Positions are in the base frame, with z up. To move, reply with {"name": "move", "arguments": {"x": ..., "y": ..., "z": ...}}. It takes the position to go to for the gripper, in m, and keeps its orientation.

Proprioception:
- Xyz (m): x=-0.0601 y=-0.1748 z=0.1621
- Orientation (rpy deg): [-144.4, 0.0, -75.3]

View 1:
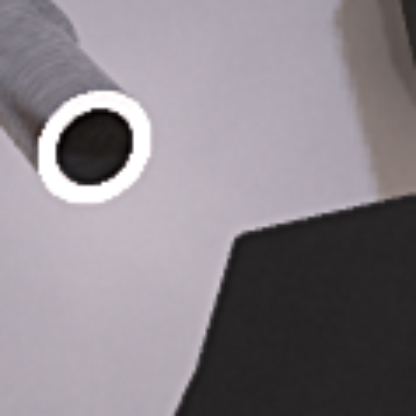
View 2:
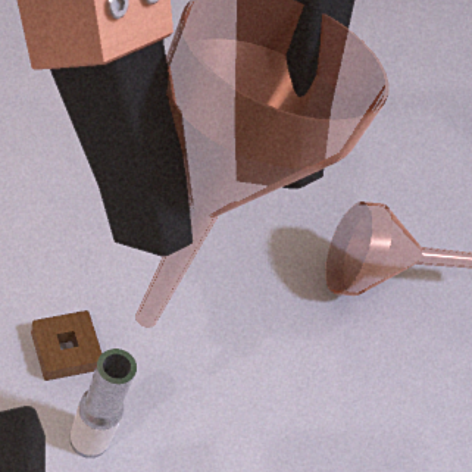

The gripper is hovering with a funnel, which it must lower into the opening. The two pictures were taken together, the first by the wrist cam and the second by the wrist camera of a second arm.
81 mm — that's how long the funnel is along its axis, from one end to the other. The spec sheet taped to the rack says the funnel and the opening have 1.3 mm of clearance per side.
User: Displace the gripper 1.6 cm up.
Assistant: {"name": "move", "arguments": {"x": -0.0601, "y": -0.1748, "z": 0.1781}}
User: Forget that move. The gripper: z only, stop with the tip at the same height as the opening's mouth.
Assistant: {"name": "move", "arguments": {"x": -0.0601, "y": -0.1748, "z": 0.1120}}
